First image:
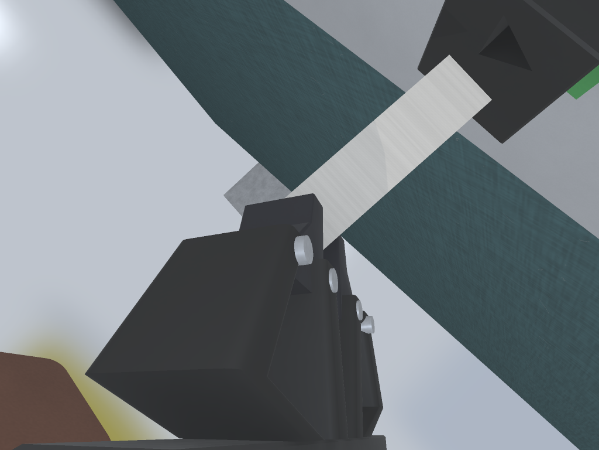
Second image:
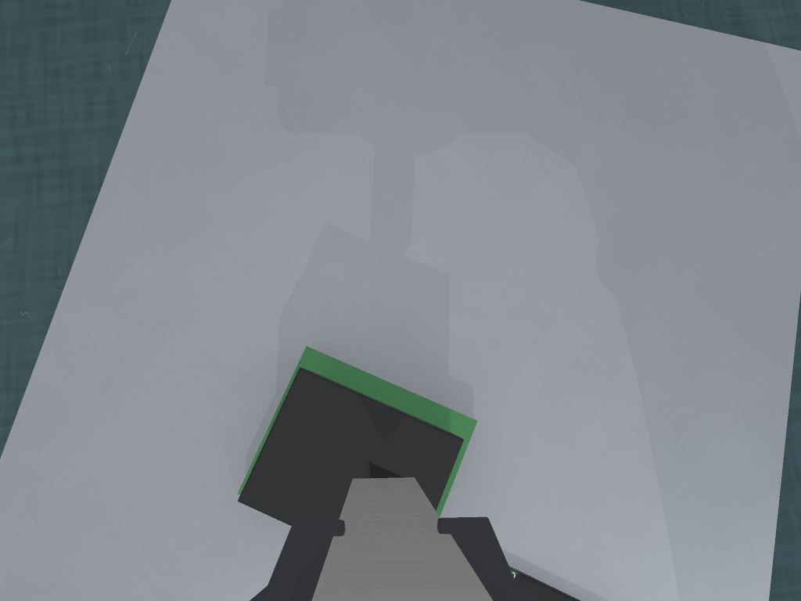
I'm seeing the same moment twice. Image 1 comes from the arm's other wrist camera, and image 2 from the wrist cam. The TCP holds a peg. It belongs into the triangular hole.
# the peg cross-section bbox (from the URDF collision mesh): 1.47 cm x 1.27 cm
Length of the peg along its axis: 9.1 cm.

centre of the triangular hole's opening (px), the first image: (503, 47)
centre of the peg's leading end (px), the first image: (463, 85)
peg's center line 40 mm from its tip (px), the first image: (342, 190)
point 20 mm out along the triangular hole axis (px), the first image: (447, 101)
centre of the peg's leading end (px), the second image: (383, 496)
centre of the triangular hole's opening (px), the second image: (384, 488)
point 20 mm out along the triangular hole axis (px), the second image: (383, 502)
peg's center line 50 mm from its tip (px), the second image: (389, 549)
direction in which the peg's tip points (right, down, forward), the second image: [-0.05, 0.21, 0.98]
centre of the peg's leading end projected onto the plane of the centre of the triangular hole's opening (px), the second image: (384, 487)
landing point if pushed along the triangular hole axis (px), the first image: (503, 46)
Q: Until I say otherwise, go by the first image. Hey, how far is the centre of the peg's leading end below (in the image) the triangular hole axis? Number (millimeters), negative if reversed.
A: -0.3
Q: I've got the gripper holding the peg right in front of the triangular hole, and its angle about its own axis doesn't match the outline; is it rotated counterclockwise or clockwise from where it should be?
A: It's rotated 24° counterclockwise from where it should be.
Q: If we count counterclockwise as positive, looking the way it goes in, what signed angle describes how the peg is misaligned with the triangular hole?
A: 24°
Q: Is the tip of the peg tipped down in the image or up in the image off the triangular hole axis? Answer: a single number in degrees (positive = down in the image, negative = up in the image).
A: 2
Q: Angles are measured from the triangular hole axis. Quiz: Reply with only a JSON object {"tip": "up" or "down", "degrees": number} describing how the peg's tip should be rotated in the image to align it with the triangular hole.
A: {"tip": "up", "degrees": 2}
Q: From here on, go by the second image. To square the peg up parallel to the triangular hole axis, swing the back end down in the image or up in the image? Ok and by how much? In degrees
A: down, 1°
